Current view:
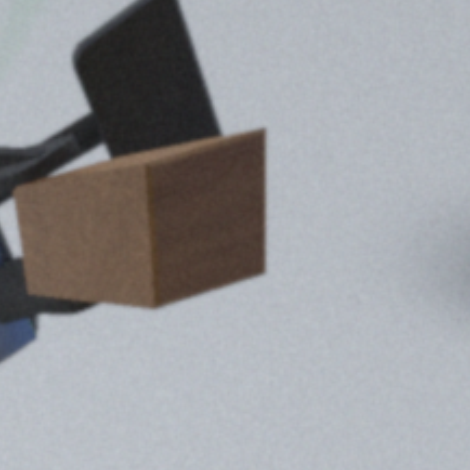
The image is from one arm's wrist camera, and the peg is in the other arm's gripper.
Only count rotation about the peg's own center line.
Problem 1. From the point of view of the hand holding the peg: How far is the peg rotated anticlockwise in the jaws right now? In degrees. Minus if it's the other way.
+16
